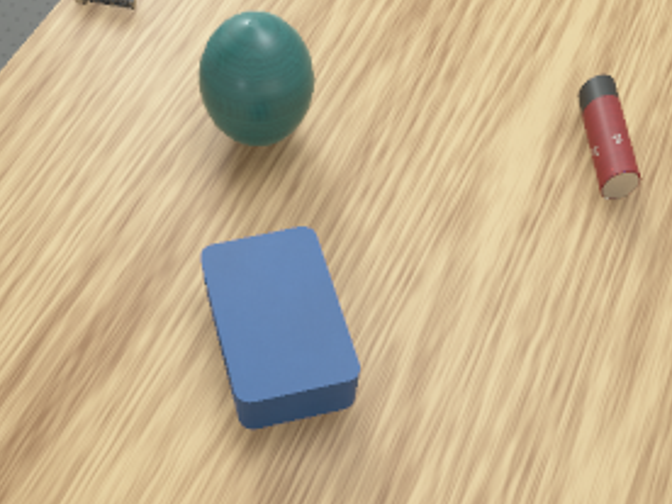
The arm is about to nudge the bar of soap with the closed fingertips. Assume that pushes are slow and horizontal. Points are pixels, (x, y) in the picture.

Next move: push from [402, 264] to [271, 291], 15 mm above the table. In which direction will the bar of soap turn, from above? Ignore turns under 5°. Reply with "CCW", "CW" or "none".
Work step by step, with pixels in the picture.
In the picture, it goes mostly left.
The center of mass is at [278, 326]. Projected to the push's height, it's at [277, 322].
The push's line passes above the center of mass.
Pushing left, above the center of mass, turns it counterclockwise.
Answer: CCW
